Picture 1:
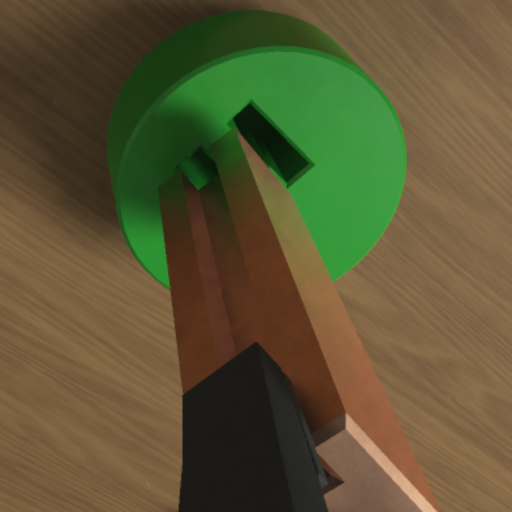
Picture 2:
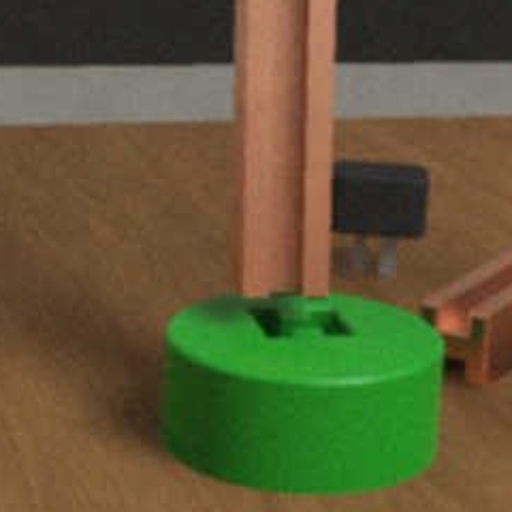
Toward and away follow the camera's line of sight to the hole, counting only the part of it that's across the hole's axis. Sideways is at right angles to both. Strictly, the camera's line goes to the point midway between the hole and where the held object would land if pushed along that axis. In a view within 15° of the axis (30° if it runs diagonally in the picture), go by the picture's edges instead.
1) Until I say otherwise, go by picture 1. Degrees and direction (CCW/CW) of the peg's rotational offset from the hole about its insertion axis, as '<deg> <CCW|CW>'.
4.2 CW

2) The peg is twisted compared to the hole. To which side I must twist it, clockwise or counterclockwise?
Counterclockwise

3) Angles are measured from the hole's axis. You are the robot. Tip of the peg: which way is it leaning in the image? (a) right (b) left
a

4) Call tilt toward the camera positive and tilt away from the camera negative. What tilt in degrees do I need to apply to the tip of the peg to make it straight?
+6.4°

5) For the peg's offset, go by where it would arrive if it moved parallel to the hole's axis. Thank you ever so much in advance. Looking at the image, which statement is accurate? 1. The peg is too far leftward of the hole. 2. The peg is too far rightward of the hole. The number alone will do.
1
